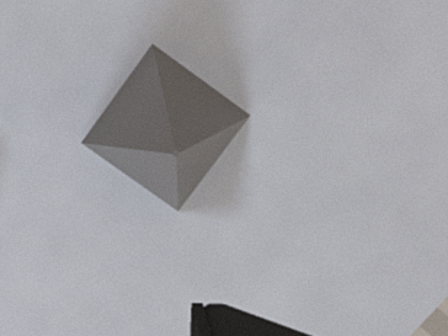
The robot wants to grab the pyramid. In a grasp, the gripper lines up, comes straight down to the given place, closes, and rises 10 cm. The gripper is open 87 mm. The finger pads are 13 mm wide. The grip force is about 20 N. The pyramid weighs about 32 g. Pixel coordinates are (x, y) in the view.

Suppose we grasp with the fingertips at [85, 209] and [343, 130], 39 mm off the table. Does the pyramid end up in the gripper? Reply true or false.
false
